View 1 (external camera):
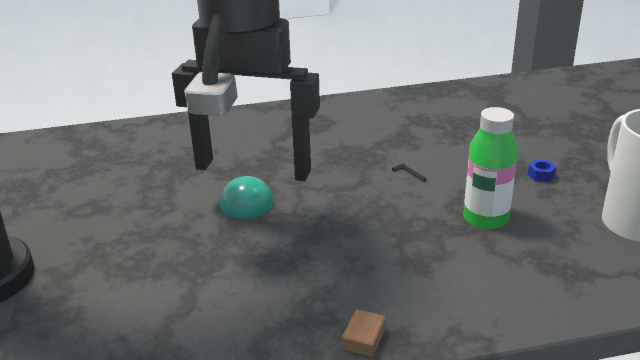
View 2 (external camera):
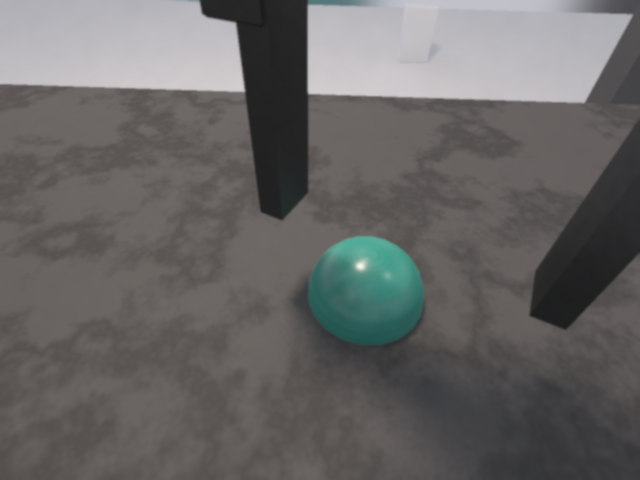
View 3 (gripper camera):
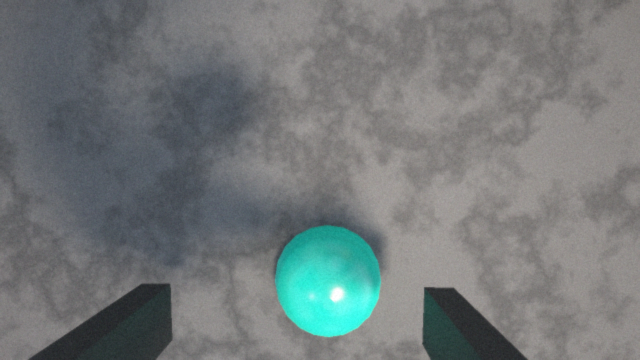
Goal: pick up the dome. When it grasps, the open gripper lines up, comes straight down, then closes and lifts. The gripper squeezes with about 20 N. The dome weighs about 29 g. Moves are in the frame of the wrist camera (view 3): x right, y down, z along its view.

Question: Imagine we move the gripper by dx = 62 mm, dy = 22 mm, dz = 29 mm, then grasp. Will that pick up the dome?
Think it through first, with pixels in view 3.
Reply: Open fingertips: (331, 325) and (526, 328)
Their height above the table: 17 mm
Way in: a finger hits the dome at (328, 319).
Answer: No.
